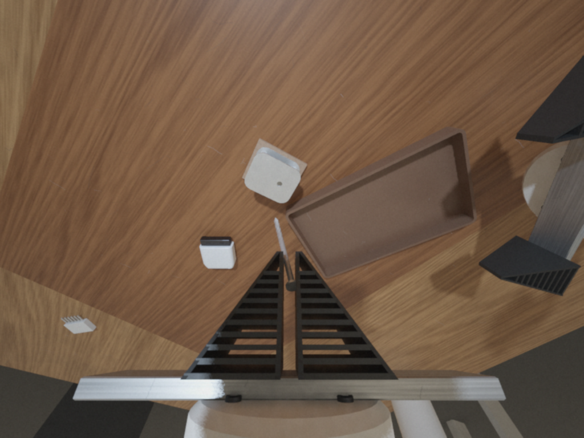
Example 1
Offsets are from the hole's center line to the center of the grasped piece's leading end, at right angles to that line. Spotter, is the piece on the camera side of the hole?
No

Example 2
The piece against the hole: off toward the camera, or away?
away

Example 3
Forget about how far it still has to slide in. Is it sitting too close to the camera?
No

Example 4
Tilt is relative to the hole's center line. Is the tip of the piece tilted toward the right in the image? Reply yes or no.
no
